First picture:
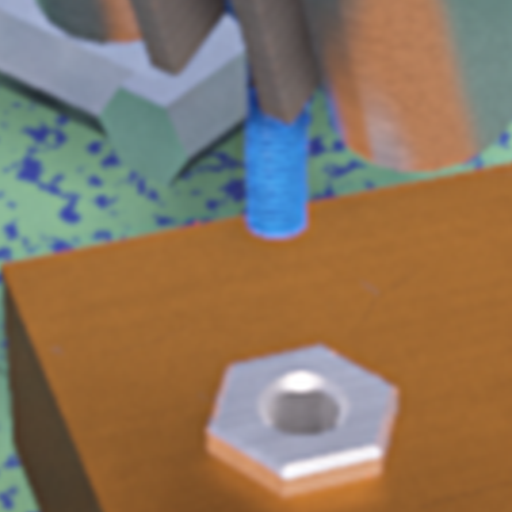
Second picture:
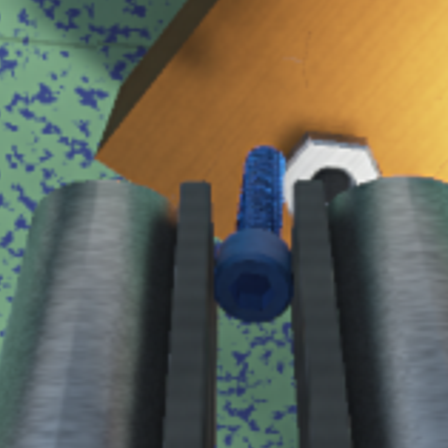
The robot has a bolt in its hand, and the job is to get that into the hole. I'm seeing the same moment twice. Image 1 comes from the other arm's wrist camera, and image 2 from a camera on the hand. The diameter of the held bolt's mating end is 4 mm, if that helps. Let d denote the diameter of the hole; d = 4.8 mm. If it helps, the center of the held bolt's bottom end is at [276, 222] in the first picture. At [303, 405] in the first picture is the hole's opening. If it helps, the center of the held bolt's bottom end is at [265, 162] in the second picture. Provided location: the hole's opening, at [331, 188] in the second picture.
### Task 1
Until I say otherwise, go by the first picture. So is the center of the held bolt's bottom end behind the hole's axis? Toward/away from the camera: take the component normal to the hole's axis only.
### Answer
yes
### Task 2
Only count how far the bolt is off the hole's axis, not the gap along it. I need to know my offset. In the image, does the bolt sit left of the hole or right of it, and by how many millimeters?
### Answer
Left of it, 1.9 mm
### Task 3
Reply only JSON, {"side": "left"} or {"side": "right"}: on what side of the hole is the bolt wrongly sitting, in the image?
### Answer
{"side": "left"}
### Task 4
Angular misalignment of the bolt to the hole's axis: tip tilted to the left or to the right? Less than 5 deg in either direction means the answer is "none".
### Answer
none
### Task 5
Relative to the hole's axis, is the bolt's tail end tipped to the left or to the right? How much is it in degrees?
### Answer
left, 1 deg
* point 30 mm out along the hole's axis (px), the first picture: [312, 11]
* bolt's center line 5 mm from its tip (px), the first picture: [276, 156]
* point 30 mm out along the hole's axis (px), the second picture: [367, 435]
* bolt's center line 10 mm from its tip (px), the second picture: [259, 221]
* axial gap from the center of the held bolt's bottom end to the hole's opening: 6.8 mm
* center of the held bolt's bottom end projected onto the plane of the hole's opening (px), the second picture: [264, 127]
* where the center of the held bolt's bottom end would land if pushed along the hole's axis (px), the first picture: [275, 302]
